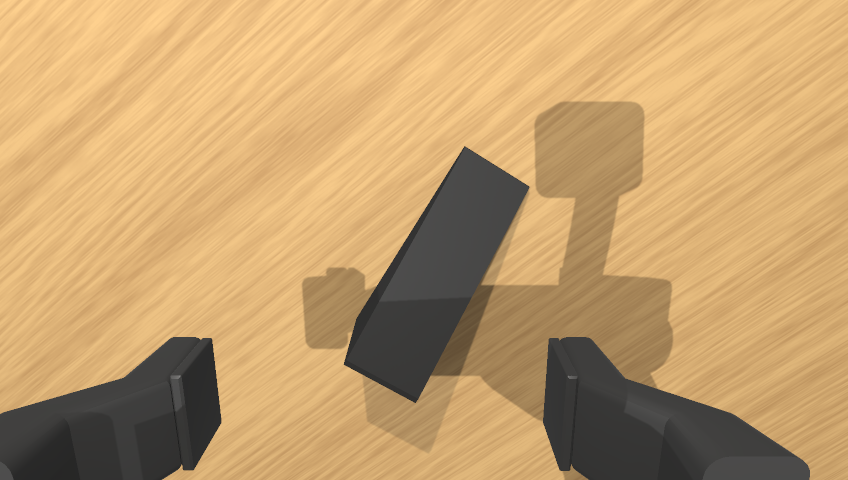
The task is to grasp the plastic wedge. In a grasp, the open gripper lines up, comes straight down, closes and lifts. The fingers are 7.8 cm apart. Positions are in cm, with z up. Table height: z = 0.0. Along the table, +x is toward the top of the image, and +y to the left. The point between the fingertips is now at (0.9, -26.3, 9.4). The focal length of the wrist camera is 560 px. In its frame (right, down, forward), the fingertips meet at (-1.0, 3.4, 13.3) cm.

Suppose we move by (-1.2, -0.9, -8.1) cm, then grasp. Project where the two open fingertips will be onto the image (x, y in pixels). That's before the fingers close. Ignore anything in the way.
(319, 297) and (522, 297)

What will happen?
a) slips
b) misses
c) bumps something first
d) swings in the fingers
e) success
e

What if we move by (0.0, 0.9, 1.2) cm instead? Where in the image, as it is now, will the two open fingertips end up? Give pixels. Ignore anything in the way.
(157, 408) and (515, 408)

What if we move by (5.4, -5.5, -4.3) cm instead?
(443, 132) and (716, 132)

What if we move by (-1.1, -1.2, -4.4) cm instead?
(308, 339) and (552, 339)

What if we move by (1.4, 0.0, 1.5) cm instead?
(184, 358) and (564, 358)

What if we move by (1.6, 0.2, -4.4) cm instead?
(256, 257) and (511, 257)

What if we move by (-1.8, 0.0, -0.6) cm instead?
(233, 431) and (536, 431)

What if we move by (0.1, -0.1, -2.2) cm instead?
(251, 335) and (533, 335)

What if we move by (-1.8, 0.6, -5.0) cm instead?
(257, 350) and (491, 351)
